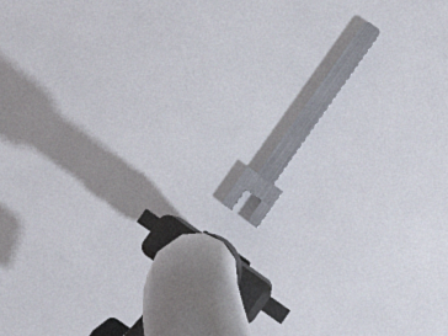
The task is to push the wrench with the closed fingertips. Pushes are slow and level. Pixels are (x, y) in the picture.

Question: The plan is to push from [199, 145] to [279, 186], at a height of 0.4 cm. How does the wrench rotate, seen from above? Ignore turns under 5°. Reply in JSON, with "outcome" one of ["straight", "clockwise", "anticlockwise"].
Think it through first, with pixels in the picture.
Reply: In the picture, it goes mostly right.
The center of mass is at [300, 129].
The push's line passes below the center of mass.
Pushing right, below the center of mass, turns it counterclockwise.
Answer: {"outcome": "anticlockwise"}
